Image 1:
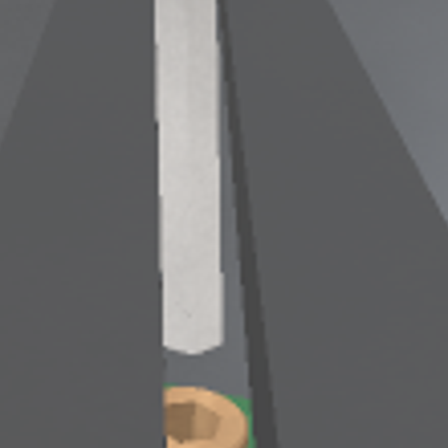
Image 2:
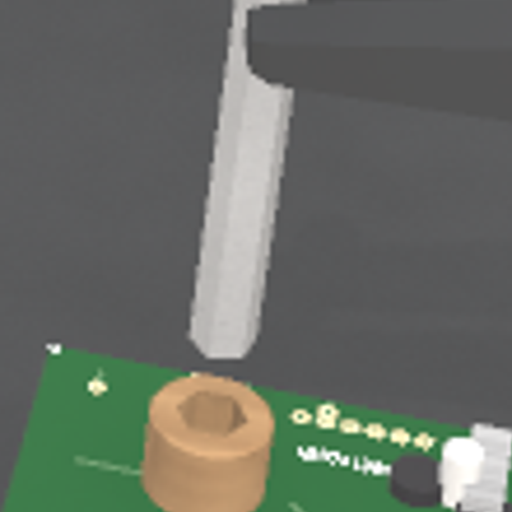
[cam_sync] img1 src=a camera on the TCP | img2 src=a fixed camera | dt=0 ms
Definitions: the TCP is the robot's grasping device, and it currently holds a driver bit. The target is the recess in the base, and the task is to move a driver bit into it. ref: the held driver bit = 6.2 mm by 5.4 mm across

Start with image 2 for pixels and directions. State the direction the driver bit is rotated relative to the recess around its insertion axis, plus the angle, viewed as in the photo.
counterclockwise, 14.4°
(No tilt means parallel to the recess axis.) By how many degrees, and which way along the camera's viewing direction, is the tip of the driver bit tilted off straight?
5.3° away from the camera
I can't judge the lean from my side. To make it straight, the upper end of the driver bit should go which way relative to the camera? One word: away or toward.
away
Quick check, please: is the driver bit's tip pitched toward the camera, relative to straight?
No
